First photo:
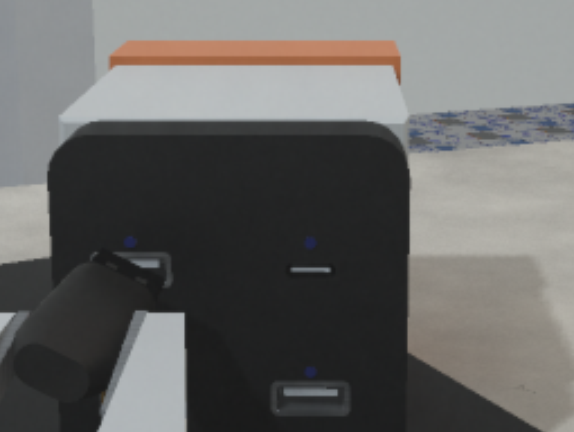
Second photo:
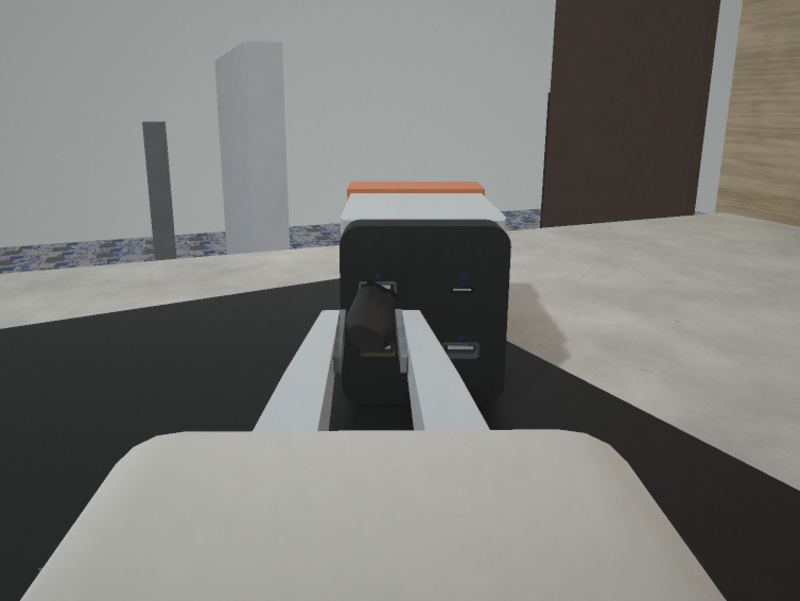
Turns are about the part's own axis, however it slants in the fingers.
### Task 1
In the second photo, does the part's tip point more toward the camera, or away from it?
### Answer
away

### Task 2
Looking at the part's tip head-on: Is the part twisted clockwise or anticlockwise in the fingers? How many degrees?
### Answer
anticlockwise, 26°

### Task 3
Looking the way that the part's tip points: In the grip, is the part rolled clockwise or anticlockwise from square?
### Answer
clockwise

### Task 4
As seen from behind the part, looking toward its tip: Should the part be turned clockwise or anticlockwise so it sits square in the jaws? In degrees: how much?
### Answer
anticlockwise, 26°

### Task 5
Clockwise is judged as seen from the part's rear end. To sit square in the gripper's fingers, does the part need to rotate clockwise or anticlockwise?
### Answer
anticlockwise
